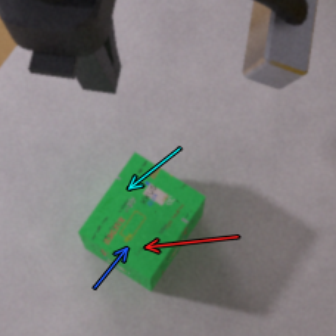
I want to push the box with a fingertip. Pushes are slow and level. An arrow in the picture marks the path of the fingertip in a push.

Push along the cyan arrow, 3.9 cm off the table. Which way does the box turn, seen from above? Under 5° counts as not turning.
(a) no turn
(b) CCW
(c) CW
b
